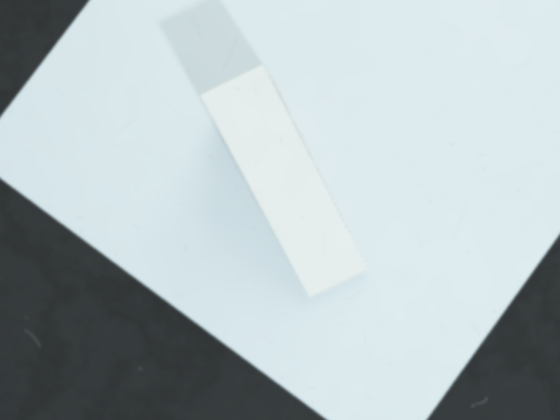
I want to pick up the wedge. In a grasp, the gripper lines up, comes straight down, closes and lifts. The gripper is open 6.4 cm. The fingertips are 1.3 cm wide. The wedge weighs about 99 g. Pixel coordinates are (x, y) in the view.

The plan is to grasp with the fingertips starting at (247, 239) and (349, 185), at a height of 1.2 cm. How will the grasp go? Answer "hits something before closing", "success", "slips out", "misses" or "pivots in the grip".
success
